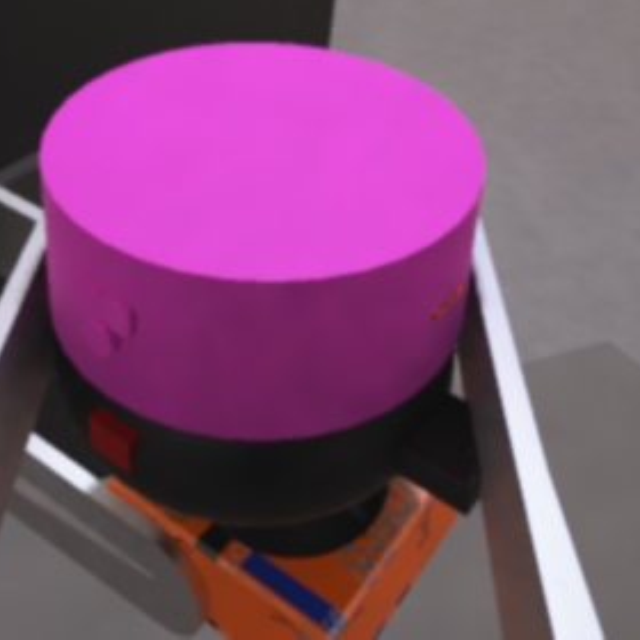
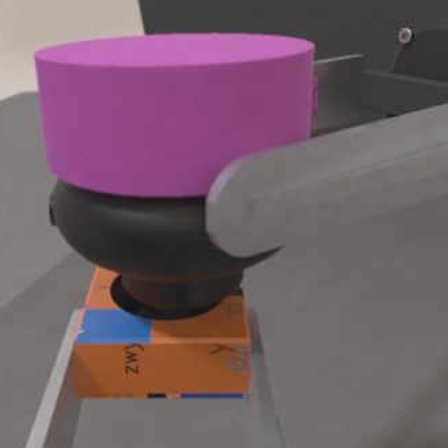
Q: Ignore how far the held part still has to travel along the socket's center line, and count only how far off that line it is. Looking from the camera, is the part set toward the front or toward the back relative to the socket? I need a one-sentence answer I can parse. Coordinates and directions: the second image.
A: It is set toward the front.
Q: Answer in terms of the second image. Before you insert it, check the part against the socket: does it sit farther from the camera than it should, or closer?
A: Closer
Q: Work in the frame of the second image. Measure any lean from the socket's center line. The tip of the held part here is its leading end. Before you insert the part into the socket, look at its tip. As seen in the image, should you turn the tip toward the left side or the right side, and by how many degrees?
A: The left side, 2 degrees
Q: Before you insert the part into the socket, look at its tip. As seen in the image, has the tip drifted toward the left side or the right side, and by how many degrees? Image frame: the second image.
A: The right side, 2 degrees
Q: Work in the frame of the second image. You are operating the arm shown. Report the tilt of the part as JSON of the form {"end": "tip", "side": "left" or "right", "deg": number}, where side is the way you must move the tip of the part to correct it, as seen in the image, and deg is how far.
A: {"end": "tip", "side": "left", "deg": 2}
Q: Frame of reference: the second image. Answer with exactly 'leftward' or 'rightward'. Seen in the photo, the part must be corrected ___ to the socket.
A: leftward
